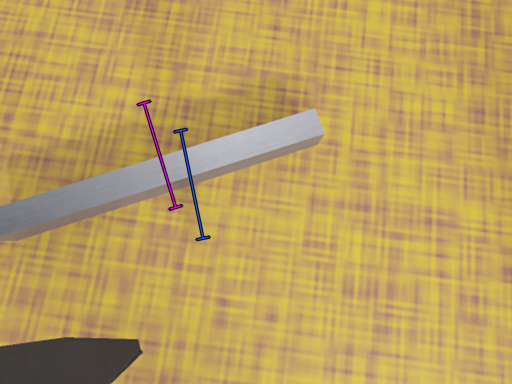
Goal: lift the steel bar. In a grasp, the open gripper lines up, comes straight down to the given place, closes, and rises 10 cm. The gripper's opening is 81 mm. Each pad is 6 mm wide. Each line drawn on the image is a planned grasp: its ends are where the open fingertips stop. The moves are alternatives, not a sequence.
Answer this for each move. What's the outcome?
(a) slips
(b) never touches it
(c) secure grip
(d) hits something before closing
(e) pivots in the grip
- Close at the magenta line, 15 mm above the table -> c
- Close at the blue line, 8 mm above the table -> c
